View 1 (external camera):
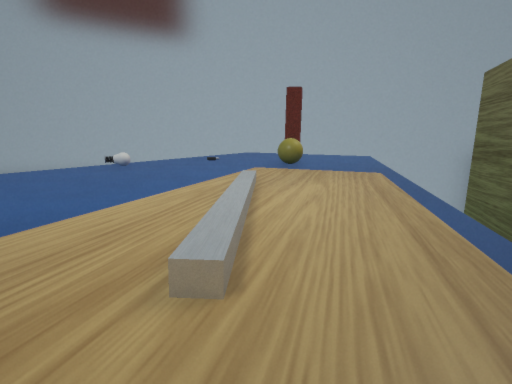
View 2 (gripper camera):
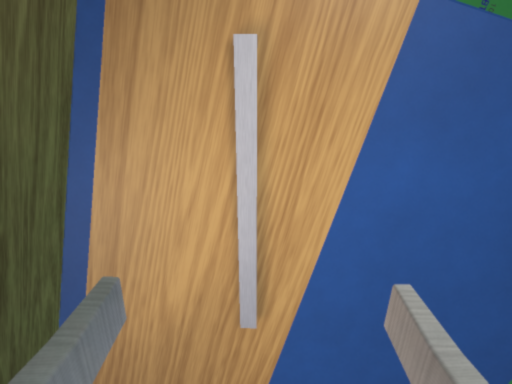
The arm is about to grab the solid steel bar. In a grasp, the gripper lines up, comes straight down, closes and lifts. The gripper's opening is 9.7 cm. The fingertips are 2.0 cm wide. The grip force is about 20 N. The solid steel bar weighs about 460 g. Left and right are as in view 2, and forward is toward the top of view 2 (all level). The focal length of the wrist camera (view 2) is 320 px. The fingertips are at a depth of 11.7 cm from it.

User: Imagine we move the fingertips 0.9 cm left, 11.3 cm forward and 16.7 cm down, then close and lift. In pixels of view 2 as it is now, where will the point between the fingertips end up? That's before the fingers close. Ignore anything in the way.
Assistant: [246, 13]

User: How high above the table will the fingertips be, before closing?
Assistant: 0.7 cm

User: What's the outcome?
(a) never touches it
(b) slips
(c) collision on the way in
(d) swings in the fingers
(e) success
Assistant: a

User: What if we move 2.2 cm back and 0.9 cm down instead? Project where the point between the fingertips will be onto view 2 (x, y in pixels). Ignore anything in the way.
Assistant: [255, 328]

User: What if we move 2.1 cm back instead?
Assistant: [255, 345]

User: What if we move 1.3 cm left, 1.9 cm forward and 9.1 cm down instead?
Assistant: [236, 172]

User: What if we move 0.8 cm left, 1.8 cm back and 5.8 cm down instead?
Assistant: [242, 254]
